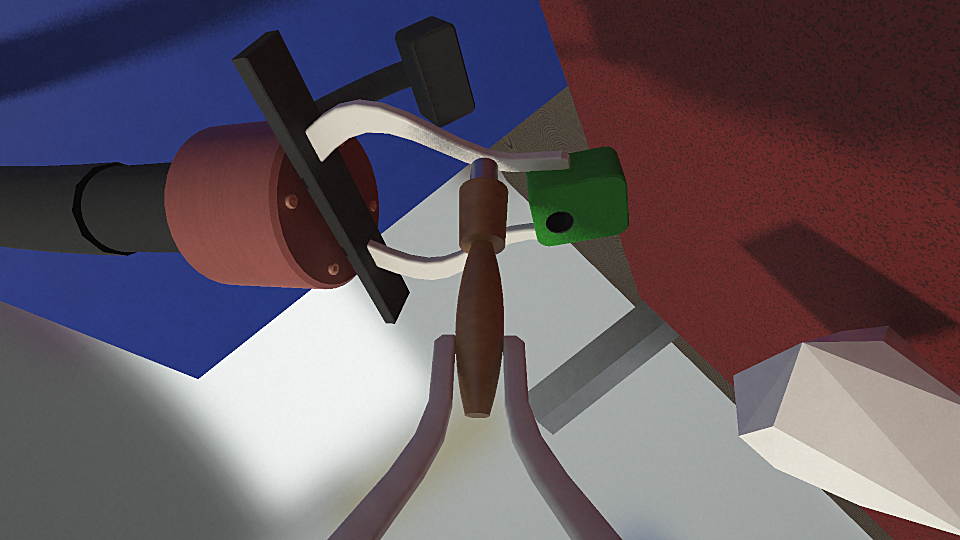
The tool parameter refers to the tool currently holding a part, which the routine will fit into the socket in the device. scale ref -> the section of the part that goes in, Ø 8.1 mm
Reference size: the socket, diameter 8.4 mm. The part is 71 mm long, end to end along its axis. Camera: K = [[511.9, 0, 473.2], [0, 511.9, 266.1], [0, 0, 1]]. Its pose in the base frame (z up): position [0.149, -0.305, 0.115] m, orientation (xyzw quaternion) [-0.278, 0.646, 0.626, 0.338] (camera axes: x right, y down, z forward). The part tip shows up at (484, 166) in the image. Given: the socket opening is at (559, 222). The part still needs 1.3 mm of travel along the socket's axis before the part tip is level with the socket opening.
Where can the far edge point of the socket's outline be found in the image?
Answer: (560, 232)
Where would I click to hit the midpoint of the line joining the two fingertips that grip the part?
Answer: (479, 339)
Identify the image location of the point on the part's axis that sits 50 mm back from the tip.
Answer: (479, 327)
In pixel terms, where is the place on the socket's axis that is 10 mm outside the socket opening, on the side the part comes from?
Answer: (563, 243)
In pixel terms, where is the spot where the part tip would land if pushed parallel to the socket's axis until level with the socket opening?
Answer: (484, 163)
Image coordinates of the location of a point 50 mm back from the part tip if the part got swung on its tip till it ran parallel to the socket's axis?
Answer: (483, 292)
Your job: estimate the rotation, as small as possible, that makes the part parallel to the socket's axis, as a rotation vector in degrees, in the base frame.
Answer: [12, -2, 13]
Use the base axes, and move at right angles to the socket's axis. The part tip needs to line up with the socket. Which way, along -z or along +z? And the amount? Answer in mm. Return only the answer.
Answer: -z, 9.2 mm
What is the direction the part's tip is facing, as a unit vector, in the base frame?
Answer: [0.71, 0.41, -0.57]
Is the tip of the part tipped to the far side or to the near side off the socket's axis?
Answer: Near side
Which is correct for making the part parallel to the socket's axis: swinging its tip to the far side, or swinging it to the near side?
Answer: Far side
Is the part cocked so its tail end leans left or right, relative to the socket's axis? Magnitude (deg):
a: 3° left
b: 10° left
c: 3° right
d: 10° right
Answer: a
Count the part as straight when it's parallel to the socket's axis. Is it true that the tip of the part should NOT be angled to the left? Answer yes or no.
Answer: no
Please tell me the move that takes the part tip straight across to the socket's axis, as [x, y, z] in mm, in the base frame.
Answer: [-26.4, 17.5, -9.2]
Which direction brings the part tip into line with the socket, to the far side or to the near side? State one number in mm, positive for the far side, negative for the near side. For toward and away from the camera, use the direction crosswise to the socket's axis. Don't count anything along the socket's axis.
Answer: +25.1
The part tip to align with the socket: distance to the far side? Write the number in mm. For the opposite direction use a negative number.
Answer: +25.1
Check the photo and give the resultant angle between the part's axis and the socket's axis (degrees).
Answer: 18°
